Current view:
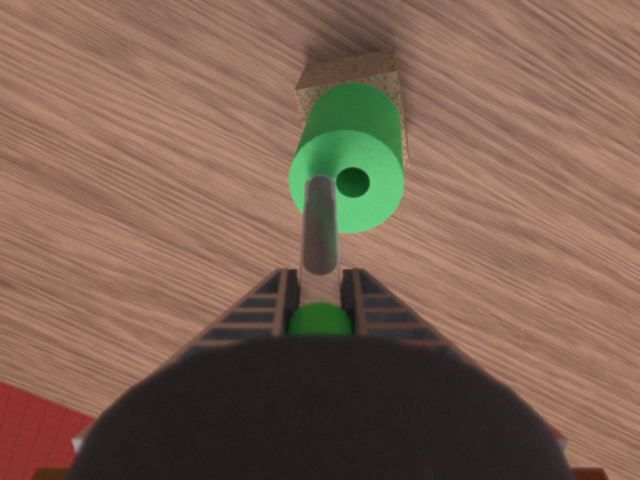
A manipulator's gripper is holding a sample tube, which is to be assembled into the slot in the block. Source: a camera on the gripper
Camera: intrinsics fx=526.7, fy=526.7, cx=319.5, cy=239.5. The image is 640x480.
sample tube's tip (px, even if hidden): [319, 186]
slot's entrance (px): [352, 182]
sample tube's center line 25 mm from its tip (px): [319, 216]
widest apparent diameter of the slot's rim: 34 px
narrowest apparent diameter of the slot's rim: 31 px
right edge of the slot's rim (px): [369, 185]
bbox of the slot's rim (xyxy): [335, 167, 370, 197]
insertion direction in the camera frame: [0.11, -0.55, 0.83]
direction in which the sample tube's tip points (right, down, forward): [0.00, -0.49, 0.87]
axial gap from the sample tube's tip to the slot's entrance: 7.8 mm
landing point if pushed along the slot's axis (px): [322, 176]
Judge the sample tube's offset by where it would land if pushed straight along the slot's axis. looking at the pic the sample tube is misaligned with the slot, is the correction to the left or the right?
to the right
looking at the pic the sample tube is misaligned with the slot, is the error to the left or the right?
to the left
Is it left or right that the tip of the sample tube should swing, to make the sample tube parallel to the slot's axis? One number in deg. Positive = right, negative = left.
5
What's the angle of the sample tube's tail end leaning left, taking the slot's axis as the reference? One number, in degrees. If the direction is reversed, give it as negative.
-5
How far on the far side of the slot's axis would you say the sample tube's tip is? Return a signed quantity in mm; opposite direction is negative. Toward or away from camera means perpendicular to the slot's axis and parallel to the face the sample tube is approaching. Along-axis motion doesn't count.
-0.3
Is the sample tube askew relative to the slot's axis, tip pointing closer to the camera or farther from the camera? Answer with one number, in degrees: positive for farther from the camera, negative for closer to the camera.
5
